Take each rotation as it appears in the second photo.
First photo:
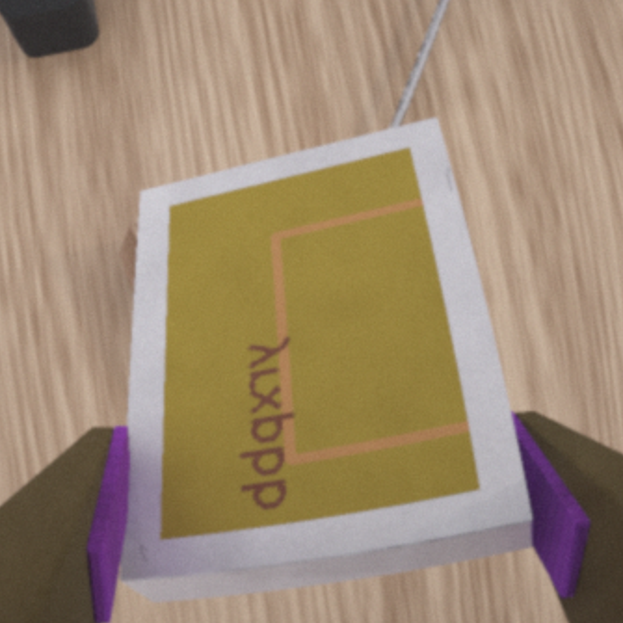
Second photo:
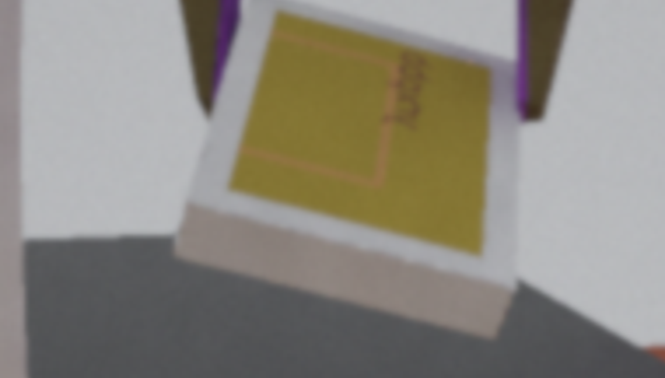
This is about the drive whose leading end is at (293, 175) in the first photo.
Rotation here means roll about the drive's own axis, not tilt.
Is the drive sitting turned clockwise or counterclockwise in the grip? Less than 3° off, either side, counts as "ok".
clockwise
